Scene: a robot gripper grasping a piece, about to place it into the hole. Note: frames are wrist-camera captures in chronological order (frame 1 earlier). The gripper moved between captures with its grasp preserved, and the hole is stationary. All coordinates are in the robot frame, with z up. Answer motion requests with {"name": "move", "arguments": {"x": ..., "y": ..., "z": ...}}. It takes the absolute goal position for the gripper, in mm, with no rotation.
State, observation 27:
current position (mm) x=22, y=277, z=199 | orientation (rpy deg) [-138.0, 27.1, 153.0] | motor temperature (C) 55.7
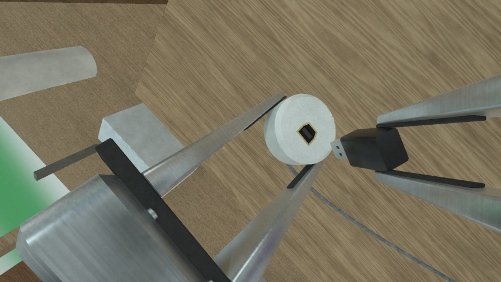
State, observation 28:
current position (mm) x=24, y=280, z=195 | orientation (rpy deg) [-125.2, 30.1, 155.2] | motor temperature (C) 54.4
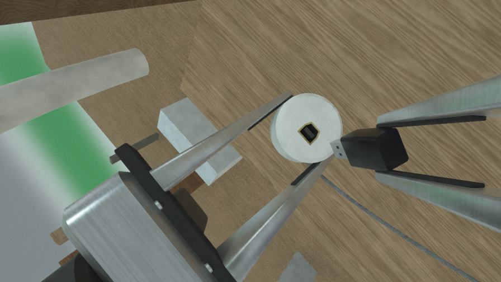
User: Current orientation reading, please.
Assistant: [-125.2, 30.1, 155.2]
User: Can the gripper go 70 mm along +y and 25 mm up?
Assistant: {"name": "move", "arguments": {"x": 24, "y": 350, "z": 220}}
